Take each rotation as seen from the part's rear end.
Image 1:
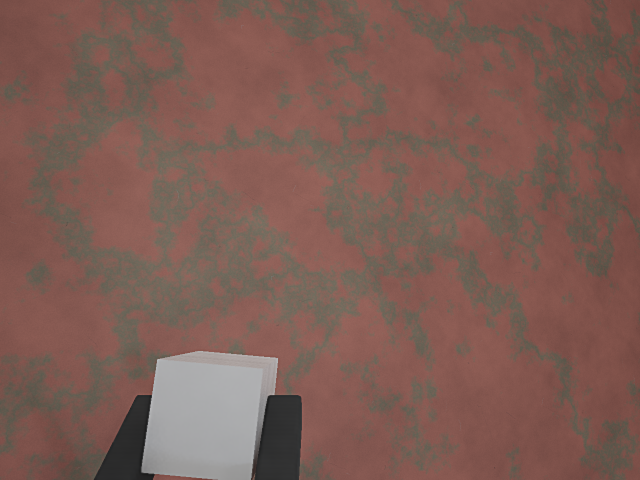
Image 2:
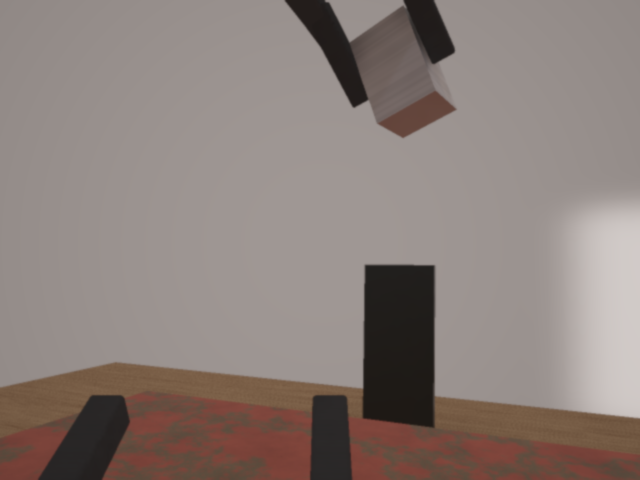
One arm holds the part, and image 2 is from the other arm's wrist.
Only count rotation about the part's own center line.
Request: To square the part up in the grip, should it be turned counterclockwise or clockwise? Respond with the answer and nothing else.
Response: Counterclockwise

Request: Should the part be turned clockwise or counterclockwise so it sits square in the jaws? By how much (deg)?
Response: Counterclockwise, 5°
